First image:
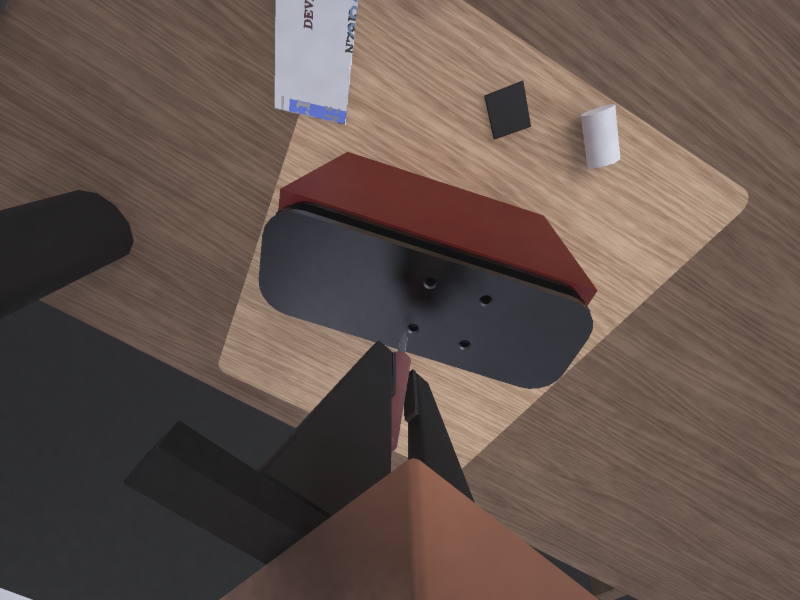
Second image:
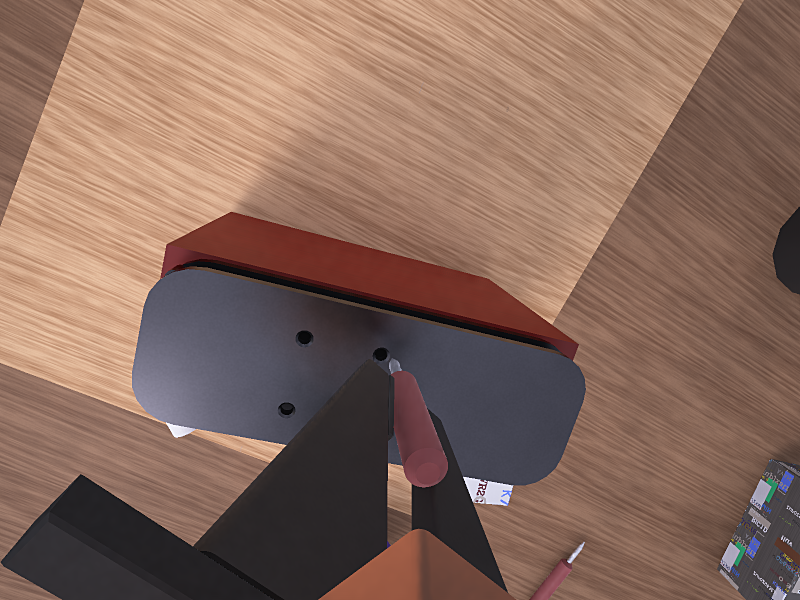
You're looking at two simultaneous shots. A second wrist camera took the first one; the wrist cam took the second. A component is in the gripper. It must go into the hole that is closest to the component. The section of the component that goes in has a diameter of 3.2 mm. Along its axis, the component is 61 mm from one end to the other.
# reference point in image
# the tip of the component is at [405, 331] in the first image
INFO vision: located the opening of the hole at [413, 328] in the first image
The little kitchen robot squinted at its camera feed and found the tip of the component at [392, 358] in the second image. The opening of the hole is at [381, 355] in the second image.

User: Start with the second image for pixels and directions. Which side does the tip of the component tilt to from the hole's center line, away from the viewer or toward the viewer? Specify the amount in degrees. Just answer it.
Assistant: 0°
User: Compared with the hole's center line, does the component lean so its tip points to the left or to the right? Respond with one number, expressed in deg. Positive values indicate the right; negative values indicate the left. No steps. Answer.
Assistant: 0
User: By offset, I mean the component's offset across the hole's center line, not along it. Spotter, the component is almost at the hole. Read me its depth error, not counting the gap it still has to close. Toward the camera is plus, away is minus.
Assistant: -1 mm
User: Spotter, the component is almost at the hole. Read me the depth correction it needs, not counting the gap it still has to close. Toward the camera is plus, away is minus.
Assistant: +1 mm
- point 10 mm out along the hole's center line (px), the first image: [410, 342]
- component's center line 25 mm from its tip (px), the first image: [397, 369]
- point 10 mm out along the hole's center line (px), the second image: [384, 367]
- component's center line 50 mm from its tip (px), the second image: [419, 445]
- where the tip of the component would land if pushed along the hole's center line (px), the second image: [391, 355]
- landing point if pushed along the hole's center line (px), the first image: [406, 328]
